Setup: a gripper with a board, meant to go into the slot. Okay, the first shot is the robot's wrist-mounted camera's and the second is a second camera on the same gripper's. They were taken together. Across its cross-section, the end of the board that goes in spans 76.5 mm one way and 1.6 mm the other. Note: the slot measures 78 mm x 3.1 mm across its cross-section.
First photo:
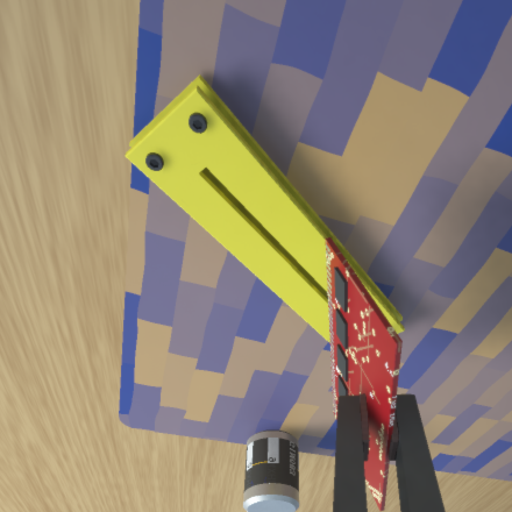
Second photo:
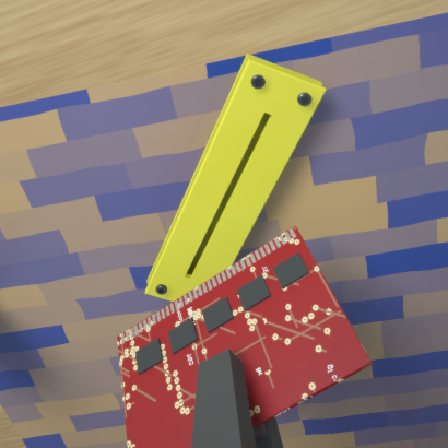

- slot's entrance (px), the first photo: (291, 261)
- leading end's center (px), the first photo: (332, 340)
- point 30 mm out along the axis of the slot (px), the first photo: (291, 327)
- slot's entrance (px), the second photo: (224, 203)
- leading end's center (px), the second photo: (203, 283)
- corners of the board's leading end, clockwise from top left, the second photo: (120, 334), (290, 227), (292, 230), (123, 335)
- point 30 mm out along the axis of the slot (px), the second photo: (228, 258)
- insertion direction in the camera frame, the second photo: [0.03, -0.41, 0.91]
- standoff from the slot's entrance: 20 mm
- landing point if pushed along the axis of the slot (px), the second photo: (203, 246)
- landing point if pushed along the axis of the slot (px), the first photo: (329, 299)
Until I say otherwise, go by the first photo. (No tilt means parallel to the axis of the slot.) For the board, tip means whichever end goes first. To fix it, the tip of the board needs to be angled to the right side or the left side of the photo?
It needs to be angled to the right side.
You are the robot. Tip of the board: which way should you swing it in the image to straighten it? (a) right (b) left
a
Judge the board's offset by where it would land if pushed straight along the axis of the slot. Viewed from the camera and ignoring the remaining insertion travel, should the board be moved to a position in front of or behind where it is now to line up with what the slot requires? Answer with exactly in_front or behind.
in_front
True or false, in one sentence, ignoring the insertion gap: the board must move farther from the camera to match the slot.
False, it must not move farther from the camera.
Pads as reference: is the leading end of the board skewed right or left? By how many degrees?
left, 19 deg
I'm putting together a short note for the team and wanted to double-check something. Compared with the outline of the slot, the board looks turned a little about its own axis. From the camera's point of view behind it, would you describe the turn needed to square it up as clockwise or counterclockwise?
Counterclockwise
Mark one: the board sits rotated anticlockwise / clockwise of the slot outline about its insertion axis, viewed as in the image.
clockwise
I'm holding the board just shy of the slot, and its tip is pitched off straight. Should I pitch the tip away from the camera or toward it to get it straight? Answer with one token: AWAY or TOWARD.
TOWARD
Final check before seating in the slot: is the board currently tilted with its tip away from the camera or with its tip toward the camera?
It is tilted with its tip 7° away from the camera.
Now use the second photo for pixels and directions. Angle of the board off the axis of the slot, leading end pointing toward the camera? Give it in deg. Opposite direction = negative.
11
